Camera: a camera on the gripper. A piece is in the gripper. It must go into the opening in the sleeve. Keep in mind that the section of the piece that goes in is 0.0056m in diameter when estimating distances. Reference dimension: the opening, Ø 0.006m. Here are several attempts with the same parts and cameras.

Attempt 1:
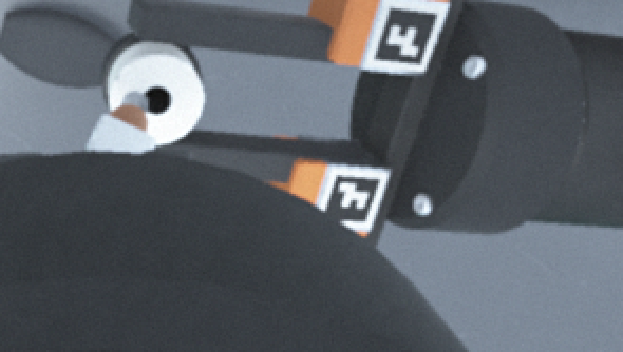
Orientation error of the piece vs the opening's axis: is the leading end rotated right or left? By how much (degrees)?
right, 9 degrees
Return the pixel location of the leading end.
(135, 103)
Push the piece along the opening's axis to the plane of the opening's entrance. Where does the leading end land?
(134, 100)

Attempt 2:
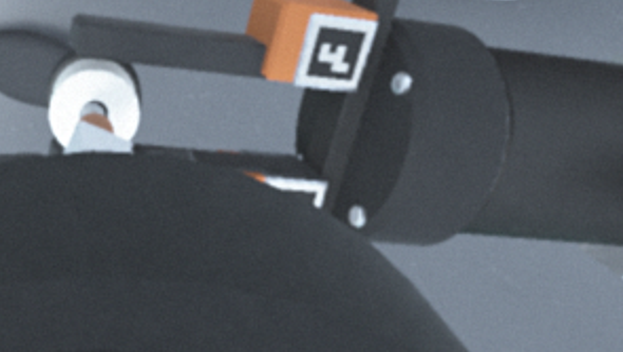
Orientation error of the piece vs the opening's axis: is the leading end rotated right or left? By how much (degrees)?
left, 2 degrees
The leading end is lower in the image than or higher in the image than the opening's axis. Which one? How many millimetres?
higher, 1.6 mm
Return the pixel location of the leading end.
(91, 115)
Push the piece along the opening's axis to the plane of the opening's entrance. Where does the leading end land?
(91, 107)

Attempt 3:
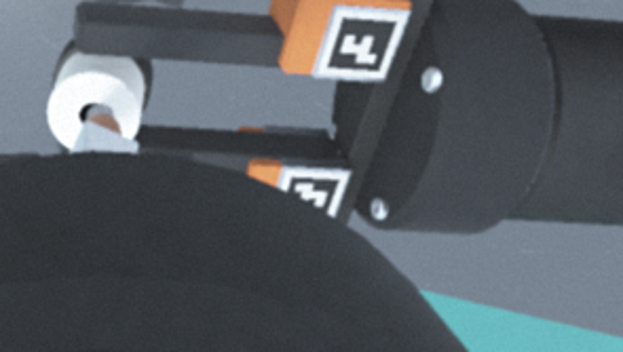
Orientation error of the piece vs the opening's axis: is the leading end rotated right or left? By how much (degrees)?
left, 4 degrees
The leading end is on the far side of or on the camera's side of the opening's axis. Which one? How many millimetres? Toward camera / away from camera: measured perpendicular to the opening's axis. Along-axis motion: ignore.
camera's side, 0.9 mm
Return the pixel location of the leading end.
(100, 115)
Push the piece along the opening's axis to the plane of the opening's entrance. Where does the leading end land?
(100, 114)

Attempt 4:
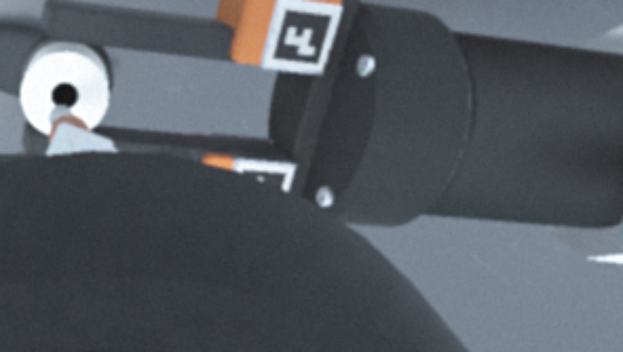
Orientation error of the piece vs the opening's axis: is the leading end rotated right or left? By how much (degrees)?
left, 9 degrees
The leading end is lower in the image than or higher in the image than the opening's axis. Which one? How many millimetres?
lower, 1.8 mm
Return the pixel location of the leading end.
(60, 117)
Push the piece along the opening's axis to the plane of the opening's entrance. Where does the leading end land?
(62, 103)

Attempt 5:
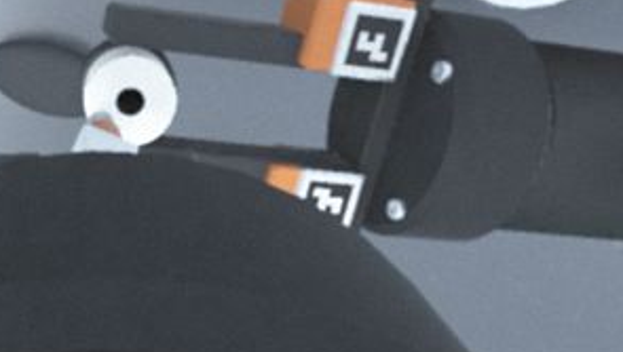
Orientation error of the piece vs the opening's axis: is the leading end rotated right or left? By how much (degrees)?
0 degrees
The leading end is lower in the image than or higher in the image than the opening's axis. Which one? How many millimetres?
lower, 3.6 mm
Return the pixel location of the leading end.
(100, 122)
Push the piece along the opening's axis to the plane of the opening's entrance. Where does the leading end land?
(100, 117)

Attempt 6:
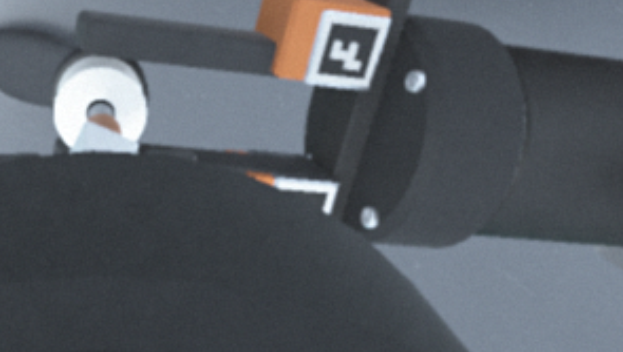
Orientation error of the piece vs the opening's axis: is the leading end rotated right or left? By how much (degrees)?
0 degrees
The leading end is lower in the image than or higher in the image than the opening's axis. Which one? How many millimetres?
0.0 mm
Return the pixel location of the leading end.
(100, 115)
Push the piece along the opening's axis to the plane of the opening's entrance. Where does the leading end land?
(100, 113)

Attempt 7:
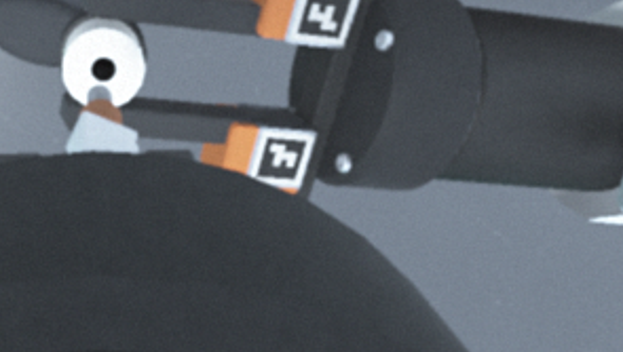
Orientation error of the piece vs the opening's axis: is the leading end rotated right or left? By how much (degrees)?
0 degrees
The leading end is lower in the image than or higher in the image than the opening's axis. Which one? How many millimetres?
higher, 1.3 mm
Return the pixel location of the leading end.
(99, 96)
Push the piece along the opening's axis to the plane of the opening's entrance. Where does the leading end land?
(97, 64)

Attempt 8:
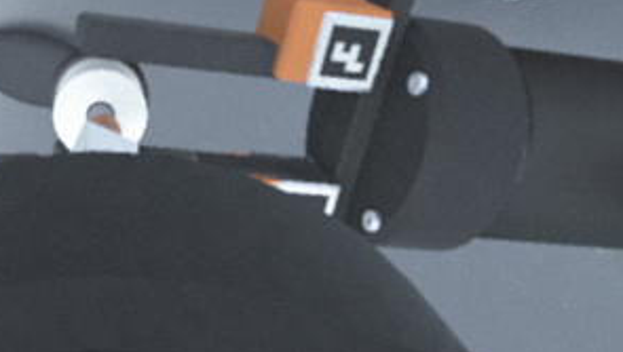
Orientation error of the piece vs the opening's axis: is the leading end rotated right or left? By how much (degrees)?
0 degrees
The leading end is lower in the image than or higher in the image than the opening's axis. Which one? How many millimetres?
higher, 0.1 mm
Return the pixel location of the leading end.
(100, 115)
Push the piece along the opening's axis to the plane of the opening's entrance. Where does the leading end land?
(100, 115)
